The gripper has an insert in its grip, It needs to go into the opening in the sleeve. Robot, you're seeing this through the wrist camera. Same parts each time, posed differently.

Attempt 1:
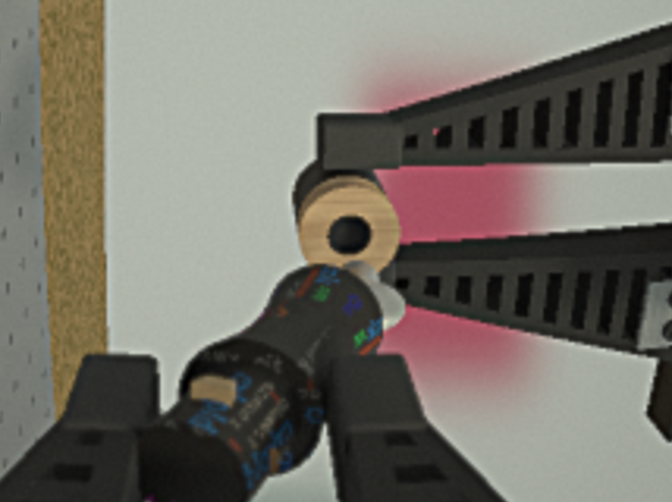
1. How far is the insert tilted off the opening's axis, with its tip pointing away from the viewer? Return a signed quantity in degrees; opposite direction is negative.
13
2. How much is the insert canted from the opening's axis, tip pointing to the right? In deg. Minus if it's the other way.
18
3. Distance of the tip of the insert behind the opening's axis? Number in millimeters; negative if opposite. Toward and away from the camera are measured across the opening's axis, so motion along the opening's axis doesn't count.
3.3
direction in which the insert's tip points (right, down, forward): [0.38, -0.08, 0.92]

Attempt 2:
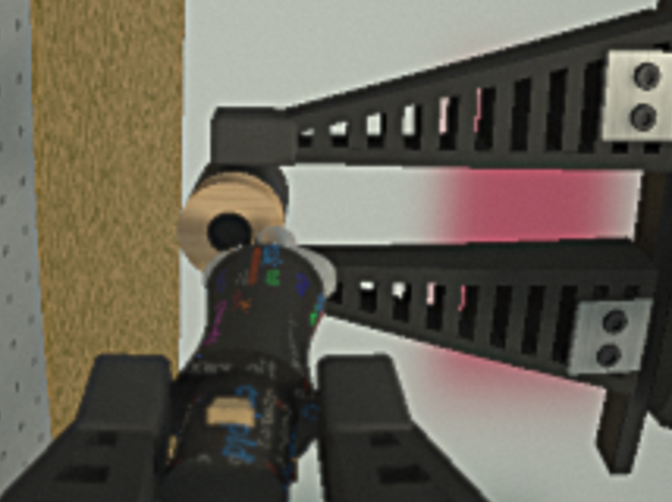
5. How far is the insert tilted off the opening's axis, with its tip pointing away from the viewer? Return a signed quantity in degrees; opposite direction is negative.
0
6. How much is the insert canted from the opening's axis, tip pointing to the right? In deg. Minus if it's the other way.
0
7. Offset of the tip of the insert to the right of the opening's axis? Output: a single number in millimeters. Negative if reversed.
8.5
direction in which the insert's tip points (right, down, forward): [0.12, -0.20, 0.97]

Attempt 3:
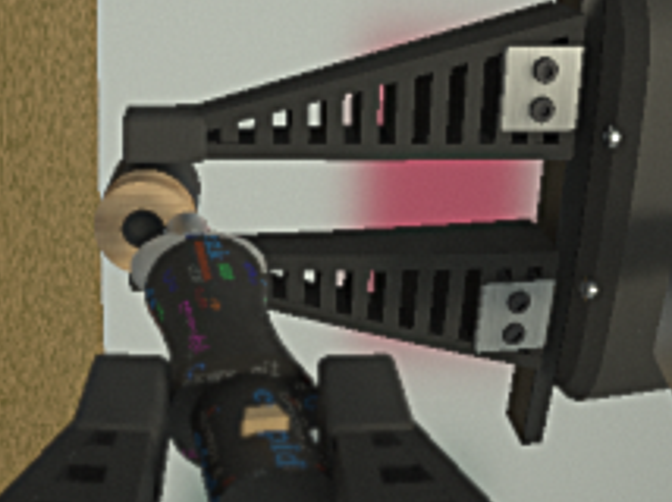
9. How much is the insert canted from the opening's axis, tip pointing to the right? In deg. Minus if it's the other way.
-11
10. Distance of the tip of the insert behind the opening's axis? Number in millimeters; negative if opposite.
-6.7
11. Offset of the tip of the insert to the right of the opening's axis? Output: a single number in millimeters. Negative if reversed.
7.7
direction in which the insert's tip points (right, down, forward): [-0.17, -0.26, 0.95]

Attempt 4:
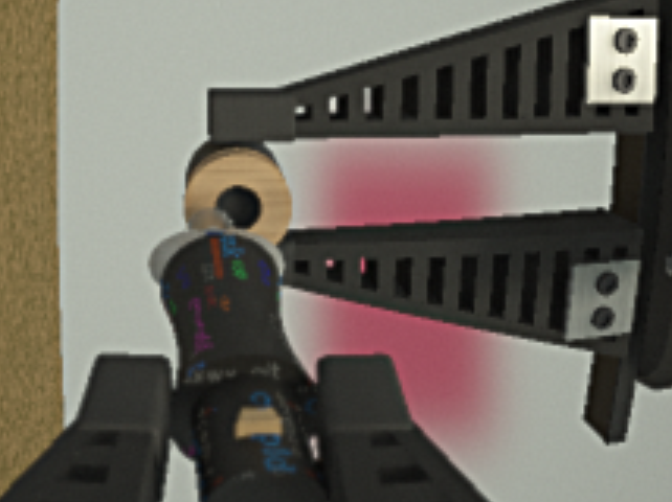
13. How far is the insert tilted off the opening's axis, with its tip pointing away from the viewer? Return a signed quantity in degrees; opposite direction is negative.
-9
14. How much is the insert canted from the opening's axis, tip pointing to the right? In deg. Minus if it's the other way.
-3
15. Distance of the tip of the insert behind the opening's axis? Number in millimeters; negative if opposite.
2.1
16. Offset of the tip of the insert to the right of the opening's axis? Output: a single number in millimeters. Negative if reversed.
-5.5
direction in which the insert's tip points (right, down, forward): [-0.10, -0.27, 0.96]

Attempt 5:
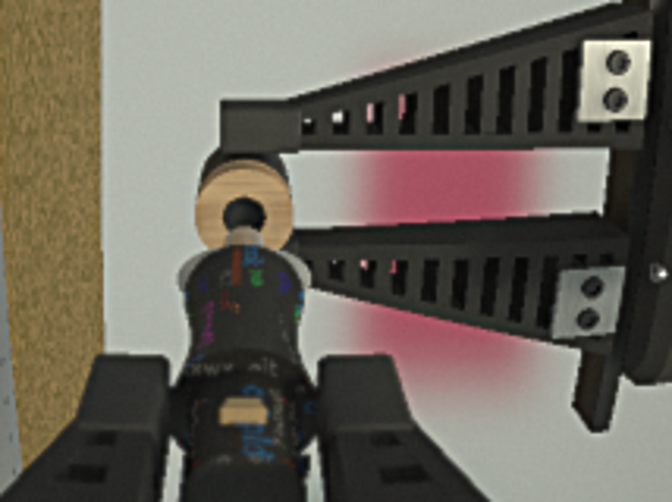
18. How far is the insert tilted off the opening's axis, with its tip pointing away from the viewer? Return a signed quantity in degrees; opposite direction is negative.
0
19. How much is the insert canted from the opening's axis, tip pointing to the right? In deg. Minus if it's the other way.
0
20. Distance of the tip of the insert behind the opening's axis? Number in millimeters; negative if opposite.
0.0
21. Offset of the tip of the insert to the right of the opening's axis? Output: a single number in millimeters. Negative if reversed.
0.0
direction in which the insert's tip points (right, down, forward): [0.02, -0.19, 0.98]

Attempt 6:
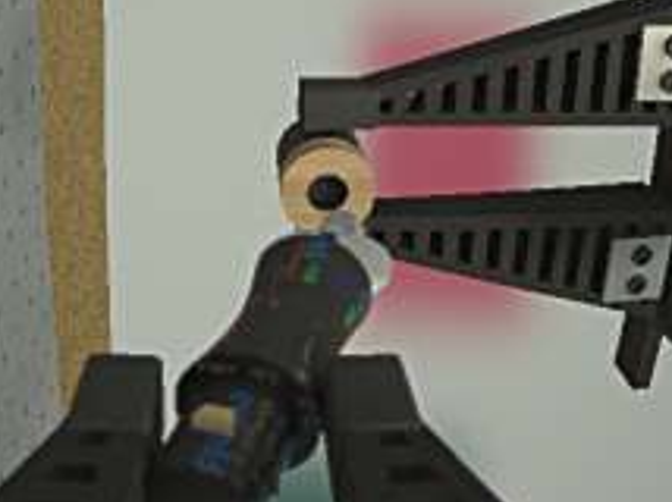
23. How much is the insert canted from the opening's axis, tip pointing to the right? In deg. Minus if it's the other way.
18
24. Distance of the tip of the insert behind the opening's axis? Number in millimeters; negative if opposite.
-4.0
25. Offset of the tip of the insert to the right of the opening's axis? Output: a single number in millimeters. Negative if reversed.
1.1
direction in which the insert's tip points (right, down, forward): [0.33, -0.27, 0.91]

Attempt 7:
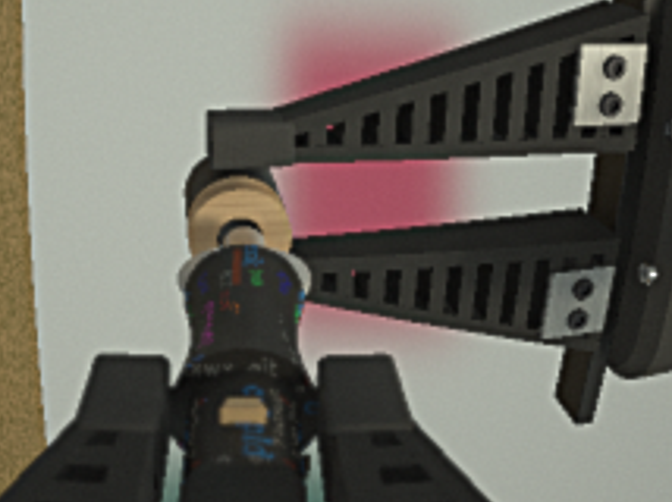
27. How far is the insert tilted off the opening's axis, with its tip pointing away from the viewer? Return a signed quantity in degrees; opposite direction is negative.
5
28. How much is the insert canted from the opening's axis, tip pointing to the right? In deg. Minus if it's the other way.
5
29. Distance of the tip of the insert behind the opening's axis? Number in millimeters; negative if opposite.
-1.7
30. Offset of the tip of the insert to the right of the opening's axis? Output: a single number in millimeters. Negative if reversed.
0.4
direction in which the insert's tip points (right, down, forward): [0.02, -0.19, 0.98]
